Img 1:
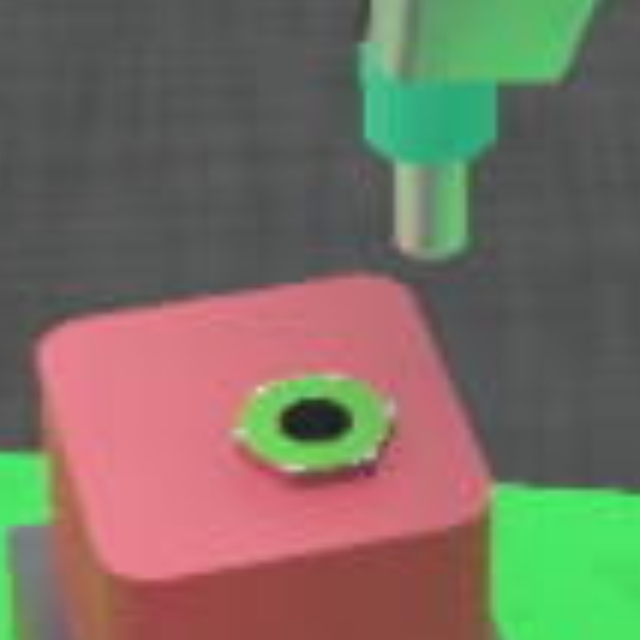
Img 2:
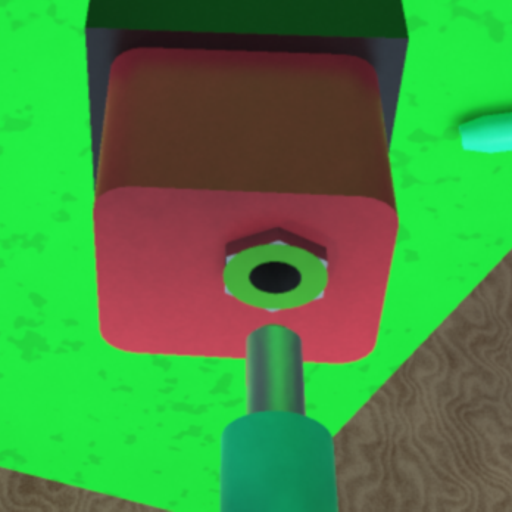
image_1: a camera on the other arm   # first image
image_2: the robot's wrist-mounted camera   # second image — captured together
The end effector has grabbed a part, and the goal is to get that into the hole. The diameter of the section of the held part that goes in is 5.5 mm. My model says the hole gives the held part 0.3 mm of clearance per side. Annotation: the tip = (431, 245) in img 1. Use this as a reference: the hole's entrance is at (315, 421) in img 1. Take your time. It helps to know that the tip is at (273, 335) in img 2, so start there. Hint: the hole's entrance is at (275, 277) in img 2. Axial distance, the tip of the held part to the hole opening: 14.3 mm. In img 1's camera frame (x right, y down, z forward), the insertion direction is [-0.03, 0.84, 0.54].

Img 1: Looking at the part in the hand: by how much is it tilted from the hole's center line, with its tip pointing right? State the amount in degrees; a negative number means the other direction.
-0.1
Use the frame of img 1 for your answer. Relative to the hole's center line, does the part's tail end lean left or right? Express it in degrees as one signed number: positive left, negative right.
-0.1
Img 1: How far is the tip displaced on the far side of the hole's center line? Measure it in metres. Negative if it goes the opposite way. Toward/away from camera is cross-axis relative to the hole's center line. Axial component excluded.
0.0034
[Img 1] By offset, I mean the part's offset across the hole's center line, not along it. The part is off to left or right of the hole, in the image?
Right
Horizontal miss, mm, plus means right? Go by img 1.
9.4 mm
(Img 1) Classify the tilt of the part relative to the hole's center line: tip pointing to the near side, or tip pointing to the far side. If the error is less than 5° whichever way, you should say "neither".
neither
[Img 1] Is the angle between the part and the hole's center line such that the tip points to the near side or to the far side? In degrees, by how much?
0.3° to the near side
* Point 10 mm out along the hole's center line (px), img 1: (312, 319)
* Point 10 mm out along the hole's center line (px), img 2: (278, 355)
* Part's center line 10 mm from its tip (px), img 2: (276, 431)
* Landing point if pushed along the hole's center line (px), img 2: (269, 220)
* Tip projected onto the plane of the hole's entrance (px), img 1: (432, 392)
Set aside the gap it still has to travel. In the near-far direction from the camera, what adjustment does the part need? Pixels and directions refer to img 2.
Move it farther from the camera.
